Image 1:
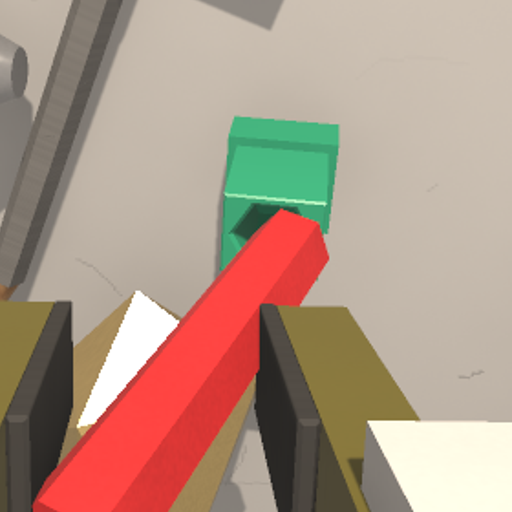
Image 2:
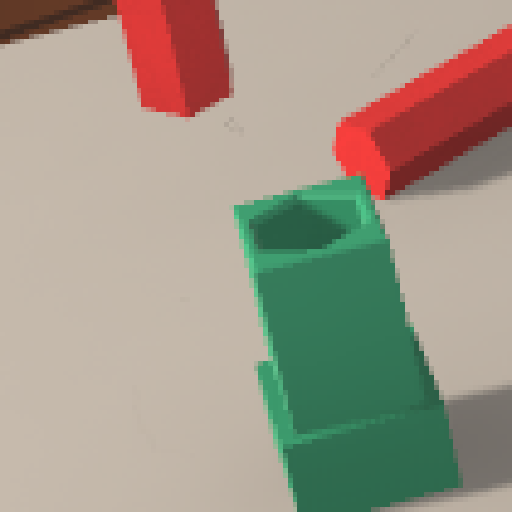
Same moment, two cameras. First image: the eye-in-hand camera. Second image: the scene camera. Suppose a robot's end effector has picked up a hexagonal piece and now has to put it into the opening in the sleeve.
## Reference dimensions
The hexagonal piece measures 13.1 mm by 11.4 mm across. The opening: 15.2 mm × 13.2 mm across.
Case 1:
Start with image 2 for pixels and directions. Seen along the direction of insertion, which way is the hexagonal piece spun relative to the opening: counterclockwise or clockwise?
It's spun clockwise.
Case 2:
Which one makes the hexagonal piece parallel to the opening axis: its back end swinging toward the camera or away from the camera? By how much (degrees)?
16 deg away
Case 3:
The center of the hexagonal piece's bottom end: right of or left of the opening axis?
Left
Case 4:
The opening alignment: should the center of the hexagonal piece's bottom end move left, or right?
Right
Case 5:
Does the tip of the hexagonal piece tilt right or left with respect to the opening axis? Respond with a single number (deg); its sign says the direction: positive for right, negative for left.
-1
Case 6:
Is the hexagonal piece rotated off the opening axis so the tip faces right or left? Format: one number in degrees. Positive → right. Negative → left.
-1
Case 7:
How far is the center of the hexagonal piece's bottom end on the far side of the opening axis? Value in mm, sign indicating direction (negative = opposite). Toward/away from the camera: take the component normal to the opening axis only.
3.6
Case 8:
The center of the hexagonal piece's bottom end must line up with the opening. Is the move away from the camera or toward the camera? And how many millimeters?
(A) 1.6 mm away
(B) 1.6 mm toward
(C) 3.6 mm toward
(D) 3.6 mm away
C
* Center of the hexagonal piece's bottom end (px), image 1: (292, 244)
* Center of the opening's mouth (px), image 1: (271, 238)
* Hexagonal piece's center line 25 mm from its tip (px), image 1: (234, 322)
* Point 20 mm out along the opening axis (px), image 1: (263, 293)
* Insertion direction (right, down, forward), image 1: [0.15, -0.48, 0.87]
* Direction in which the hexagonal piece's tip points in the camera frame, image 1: [0.42, -0.43, 0.80]
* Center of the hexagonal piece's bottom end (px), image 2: (186, 83)
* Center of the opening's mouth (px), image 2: (308, 220)
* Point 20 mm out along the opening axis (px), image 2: (275, 81)
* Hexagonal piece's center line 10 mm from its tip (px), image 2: (171, 23)
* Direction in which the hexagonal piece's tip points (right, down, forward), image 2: [0.06, 0.68, 0.73]
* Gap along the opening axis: 20.8 mm
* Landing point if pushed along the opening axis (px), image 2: (222, 228)
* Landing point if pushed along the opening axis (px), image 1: (297, 191)
